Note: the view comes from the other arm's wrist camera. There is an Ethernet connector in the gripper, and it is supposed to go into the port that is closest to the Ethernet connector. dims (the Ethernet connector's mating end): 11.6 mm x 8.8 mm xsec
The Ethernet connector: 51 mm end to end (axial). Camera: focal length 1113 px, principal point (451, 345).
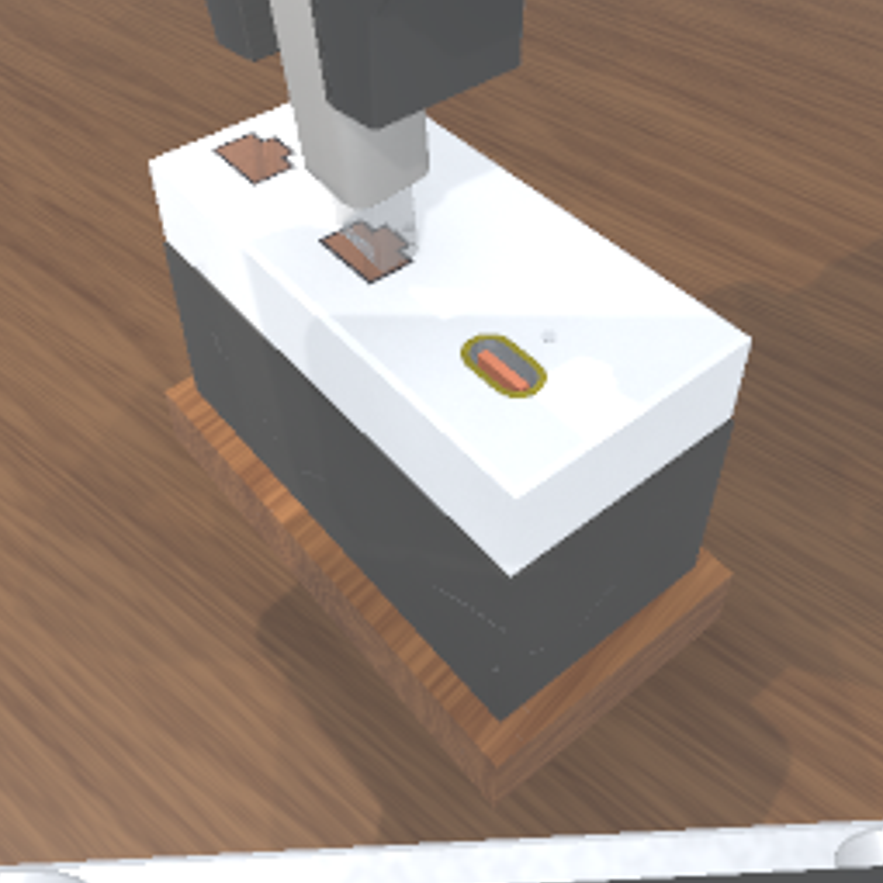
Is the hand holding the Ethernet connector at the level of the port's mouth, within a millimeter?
Yes
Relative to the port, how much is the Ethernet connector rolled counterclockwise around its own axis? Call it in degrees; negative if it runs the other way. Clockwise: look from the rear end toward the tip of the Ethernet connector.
-1
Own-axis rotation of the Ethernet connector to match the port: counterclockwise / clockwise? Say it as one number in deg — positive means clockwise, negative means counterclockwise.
-1
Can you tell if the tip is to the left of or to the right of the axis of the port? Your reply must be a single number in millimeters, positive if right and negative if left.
2.0
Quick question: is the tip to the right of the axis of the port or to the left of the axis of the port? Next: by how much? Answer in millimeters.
Right, 2.0 mm
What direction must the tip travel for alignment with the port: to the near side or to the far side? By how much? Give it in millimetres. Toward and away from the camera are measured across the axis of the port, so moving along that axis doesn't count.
Near side, 0.9 mm
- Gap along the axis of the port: 0.8 mm
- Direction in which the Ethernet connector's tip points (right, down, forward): [0.06, 0.63, 0.77]
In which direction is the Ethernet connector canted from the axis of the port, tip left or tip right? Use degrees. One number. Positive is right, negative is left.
4
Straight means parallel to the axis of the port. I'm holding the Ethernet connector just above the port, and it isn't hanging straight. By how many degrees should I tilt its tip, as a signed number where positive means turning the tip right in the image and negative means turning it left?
-4°
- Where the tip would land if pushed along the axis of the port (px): (378, 246)
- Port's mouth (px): (365, 251)
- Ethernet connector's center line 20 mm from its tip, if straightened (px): (372, 130)
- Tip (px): (378, 242)
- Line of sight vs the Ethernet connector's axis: 45 degrees
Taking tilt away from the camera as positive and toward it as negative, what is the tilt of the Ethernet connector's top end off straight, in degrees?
-6°
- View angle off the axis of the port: 51 degrees
